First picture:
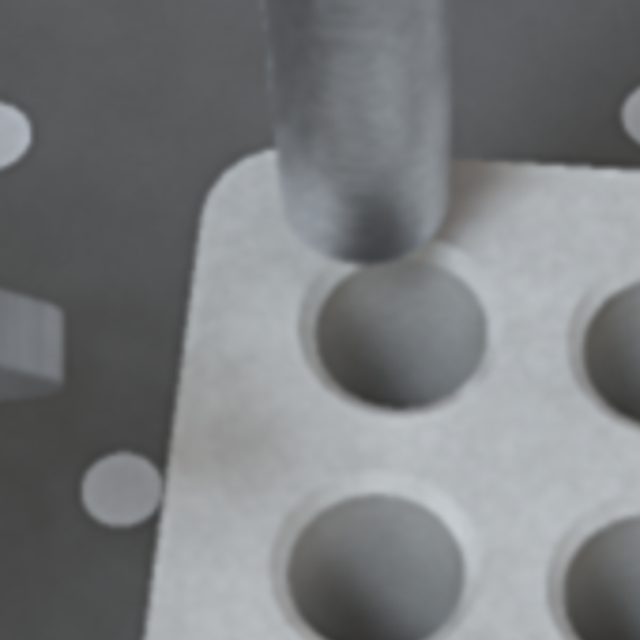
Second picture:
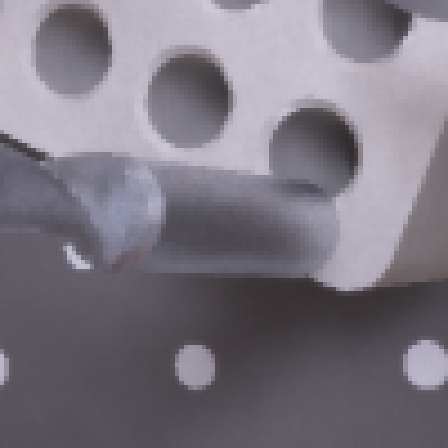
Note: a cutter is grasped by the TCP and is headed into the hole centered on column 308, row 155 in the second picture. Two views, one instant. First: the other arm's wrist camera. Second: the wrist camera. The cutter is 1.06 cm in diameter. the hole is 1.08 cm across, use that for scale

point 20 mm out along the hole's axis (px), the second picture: (226, 153)
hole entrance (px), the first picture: (401, 324)
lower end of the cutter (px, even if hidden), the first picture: (365, 197)
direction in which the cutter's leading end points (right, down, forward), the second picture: [0.48, 0.06, 0.88]

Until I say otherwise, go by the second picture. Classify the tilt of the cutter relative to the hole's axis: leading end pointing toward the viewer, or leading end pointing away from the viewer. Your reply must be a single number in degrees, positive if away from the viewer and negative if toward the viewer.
1
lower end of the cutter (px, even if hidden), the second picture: (299, 229)
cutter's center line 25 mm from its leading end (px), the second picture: (194, 219)

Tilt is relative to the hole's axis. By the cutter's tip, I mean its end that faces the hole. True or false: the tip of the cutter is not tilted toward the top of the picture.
True

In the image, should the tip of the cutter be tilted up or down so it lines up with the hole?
up
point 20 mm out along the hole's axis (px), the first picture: (395, 135)
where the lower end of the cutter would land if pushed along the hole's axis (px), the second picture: (307, 228)
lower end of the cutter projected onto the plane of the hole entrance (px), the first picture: (366, 217)

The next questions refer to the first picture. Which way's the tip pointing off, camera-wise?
Away from the camera.

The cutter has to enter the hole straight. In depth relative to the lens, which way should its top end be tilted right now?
Away from the lens
